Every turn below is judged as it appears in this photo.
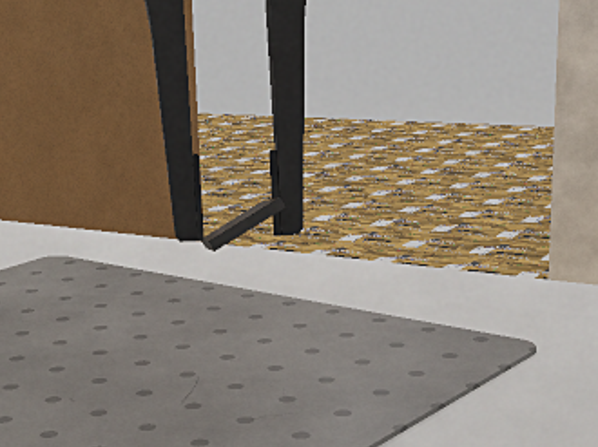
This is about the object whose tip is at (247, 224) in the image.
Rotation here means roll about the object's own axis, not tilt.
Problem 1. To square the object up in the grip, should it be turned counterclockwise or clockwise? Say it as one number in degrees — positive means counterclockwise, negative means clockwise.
-28
